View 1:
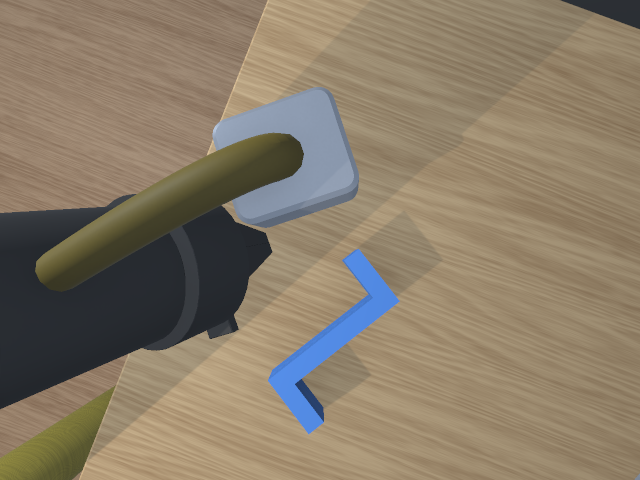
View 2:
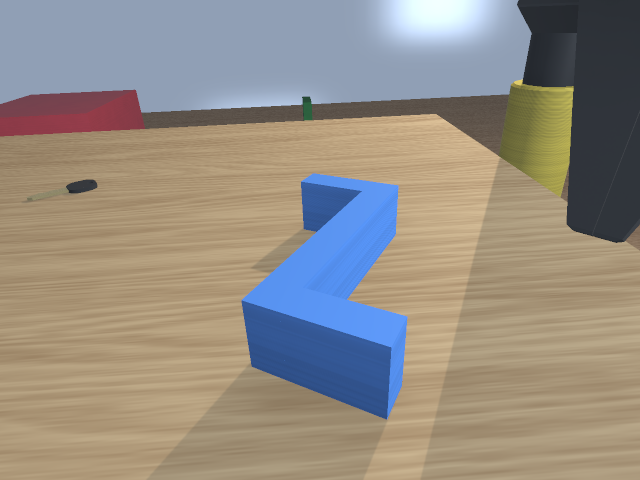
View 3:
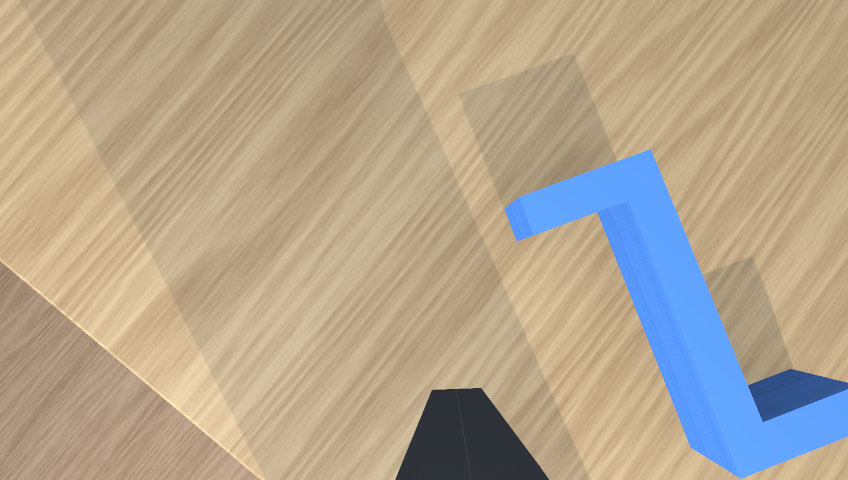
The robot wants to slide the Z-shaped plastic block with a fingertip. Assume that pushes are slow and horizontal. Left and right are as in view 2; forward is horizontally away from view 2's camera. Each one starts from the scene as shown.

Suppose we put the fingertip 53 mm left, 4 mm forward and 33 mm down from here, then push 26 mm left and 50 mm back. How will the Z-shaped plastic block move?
It slides, and turns clockwise by about 20° (seen from above).

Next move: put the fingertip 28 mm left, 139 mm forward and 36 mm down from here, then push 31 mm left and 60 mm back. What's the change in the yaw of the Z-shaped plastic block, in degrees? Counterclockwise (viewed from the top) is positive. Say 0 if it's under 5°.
0

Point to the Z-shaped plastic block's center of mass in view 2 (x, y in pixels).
(338, 258)

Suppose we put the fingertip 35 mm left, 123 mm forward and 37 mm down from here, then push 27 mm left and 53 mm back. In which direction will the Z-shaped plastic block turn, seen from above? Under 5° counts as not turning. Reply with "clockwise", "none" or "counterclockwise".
none

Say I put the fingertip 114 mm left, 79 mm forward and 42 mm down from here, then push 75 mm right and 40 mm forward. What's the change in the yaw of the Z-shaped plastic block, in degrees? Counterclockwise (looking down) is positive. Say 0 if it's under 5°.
-33

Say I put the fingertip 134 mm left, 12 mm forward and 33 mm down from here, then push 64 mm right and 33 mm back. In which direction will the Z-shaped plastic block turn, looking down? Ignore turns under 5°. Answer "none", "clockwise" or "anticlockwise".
anticlockwise

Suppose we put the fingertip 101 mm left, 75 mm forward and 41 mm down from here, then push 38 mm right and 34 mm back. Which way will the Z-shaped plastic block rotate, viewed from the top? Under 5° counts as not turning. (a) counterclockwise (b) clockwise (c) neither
b

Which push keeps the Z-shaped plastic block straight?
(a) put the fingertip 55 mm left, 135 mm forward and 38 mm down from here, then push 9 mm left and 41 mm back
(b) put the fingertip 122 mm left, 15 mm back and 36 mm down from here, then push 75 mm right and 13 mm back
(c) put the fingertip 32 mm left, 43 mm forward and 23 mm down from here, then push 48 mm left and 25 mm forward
(a)

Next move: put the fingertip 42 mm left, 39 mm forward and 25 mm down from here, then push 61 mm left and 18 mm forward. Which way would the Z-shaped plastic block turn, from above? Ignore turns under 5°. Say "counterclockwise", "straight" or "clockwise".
counterclockwise

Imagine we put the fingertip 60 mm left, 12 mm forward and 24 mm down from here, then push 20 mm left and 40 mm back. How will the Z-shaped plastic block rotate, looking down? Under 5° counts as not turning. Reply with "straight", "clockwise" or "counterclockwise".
clockwise

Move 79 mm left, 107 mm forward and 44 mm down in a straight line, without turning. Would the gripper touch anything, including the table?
Yes.
